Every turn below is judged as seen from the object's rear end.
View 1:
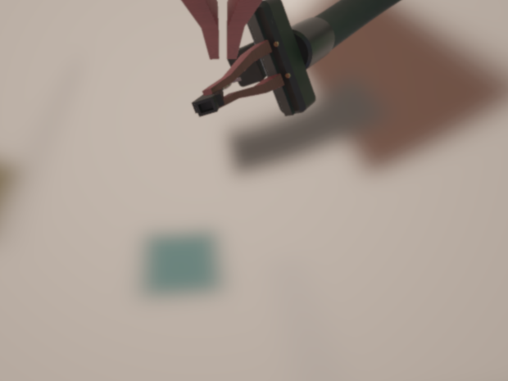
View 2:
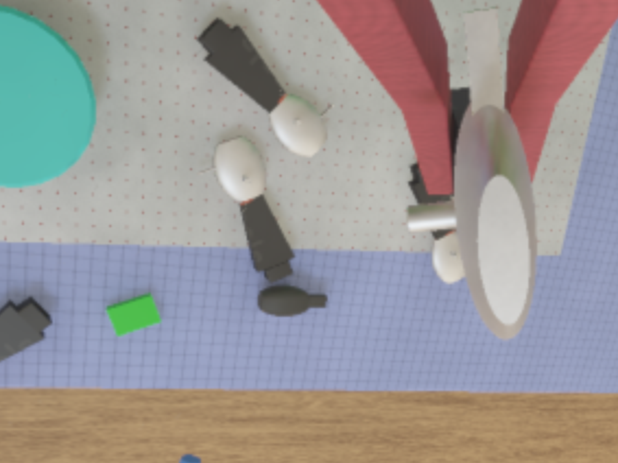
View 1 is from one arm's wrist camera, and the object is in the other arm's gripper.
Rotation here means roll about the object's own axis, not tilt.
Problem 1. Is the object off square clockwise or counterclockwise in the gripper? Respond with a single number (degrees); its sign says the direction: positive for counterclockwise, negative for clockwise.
4.3
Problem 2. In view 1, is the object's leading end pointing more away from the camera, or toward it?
toward
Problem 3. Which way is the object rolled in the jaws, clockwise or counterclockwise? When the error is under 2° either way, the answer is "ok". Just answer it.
counterclockwise
